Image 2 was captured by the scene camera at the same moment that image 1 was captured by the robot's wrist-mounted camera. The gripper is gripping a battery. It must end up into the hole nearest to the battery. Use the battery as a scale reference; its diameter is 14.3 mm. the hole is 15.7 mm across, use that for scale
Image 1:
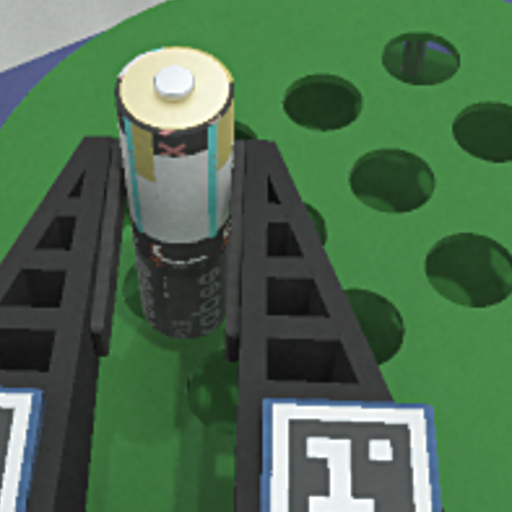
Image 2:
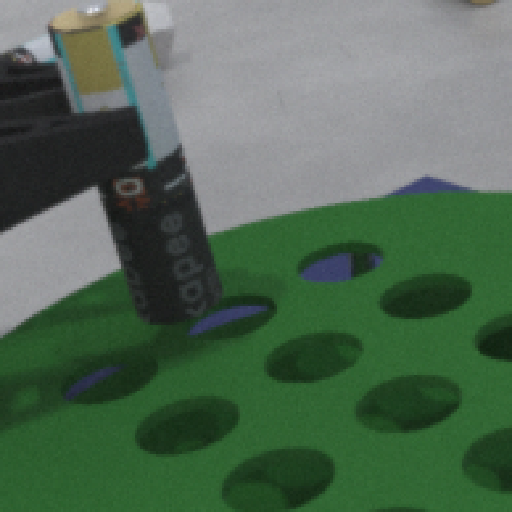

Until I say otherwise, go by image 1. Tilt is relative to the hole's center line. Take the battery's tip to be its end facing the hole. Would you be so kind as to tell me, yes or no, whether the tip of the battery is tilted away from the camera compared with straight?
Yes
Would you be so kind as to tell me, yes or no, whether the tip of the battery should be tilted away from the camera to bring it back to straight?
No
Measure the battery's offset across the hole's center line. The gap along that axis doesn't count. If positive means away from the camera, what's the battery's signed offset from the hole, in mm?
-7.7 mm
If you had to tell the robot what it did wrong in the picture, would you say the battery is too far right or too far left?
I'd say it's too far right.
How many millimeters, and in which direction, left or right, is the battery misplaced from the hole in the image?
2.7 mm, right
